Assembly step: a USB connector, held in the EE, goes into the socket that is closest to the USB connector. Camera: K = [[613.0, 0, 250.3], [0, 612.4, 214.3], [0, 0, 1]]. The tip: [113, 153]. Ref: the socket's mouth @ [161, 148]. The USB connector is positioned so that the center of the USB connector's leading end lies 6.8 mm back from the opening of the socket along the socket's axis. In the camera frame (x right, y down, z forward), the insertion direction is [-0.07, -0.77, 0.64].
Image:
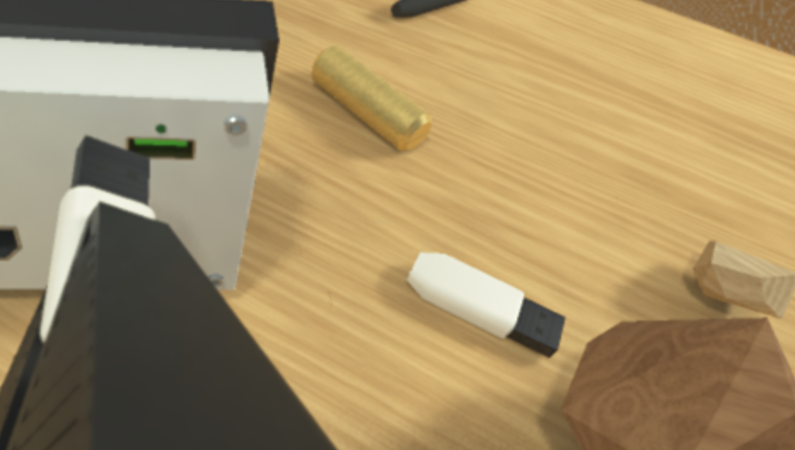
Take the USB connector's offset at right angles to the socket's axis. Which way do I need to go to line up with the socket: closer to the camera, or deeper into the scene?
Deeper into the scene.
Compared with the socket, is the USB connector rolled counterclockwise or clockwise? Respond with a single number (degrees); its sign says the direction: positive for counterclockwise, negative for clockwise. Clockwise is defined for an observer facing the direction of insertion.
-27
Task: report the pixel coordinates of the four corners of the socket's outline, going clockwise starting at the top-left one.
[127, 138], [194, 140], [193, 158], [128, 156]
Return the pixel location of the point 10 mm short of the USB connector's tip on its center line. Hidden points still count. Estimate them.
[109, 198]
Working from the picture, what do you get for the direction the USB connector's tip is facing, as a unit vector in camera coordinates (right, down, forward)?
[-0.07, -0.79, 0.61]
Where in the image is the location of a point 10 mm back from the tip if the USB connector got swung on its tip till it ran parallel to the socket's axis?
[109, 197]
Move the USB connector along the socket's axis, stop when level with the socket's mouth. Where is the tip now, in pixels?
[116, 127]
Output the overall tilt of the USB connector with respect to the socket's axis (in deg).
2°
